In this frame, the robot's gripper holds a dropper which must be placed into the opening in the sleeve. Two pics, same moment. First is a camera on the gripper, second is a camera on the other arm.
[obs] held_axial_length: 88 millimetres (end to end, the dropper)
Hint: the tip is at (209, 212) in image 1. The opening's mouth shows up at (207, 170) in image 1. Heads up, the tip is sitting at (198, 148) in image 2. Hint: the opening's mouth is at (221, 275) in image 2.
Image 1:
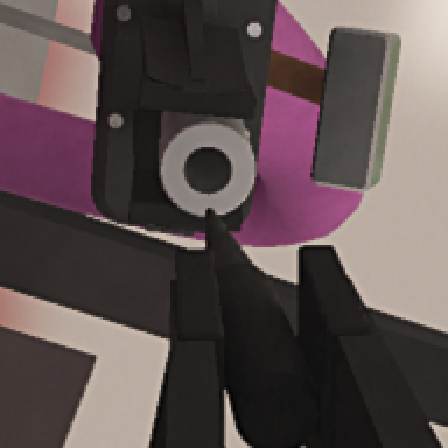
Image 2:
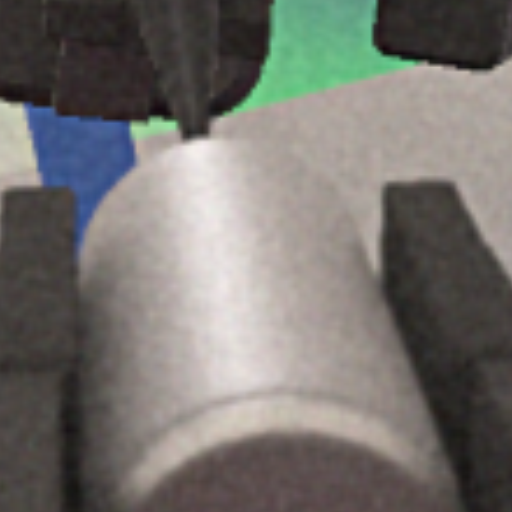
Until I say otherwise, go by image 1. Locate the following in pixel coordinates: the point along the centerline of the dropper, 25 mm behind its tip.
(223, 253)

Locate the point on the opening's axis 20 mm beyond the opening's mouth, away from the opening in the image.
(211, 194)

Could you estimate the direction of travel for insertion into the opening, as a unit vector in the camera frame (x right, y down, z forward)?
[-0.10, -0.37, 0.92]

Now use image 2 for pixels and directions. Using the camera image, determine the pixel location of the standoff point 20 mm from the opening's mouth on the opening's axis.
(205, 191)

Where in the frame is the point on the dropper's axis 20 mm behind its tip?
(187, 76)

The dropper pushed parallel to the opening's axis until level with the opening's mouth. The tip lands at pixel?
(224, 285)

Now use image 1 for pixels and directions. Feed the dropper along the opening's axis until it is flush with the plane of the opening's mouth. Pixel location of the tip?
(204, 169)

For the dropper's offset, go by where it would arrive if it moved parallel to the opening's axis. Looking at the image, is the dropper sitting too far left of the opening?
Yes

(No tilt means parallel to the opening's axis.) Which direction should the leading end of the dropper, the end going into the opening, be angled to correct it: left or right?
right

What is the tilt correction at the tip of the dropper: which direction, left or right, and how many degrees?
Right, 3°

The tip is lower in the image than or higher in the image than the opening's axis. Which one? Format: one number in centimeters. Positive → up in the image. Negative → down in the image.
0.03

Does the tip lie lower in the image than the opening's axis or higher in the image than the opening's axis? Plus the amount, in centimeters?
Higher, 0.03 cm

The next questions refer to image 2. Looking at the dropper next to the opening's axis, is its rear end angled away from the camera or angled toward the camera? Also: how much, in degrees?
Toward, 3°

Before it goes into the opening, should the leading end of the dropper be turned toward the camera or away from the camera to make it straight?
toward
